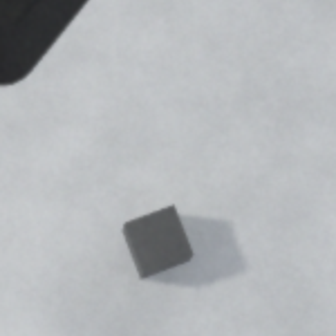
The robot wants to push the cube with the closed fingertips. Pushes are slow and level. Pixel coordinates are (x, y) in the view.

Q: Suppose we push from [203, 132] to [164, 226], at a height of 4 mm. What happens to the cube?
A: It slides along with almost no turn.
